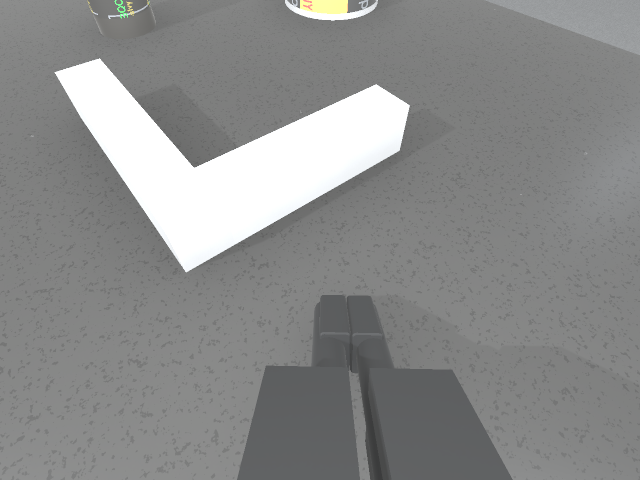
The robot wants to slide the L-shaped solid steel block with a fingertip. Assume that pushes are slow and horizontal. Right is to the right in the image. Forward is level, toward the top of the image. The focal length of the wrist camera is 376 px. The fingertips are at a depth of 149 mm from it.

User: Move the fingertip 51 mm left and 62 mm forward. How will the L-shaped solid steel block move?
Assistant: It slides along with almost no turn.

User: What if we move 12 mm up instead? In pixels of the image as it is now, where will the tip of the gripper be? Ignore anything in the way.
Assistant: [347, 297]

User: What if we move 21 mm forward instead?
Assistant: [343, 267]
